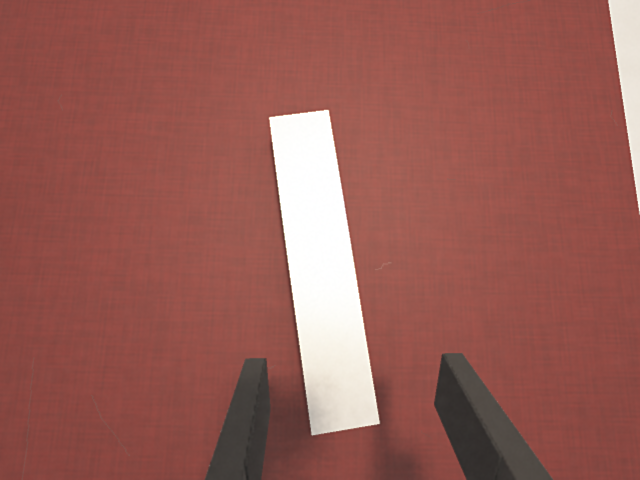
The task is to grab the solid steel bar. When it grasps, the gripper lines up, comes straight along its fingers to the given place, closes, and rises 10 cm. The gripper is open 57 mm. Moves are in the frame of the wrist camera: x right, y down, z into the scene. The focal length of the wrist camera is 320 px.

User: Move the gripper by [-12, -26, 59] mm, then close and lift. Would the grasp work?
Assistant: No.
